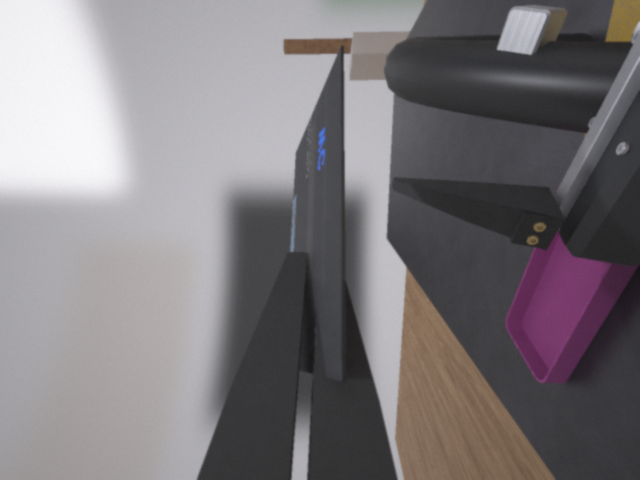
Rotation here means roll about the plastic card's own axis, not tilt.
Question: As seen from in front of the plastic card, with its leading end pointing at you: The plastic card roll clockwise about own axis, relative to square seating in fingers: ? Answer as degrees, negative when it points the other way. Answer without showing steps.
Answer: -15

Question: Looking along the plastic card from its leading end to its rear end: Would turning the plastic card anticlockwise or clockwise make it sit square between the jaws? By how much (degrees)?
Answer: 15° clockwise

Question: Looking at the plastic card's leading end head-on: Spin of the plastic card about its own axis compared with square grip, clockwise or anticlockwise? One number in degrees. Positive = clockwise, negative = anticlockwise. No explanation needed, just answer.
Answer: -15

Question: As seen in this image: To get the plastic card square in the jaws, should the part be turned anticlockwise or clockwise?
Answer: Anticlockwise
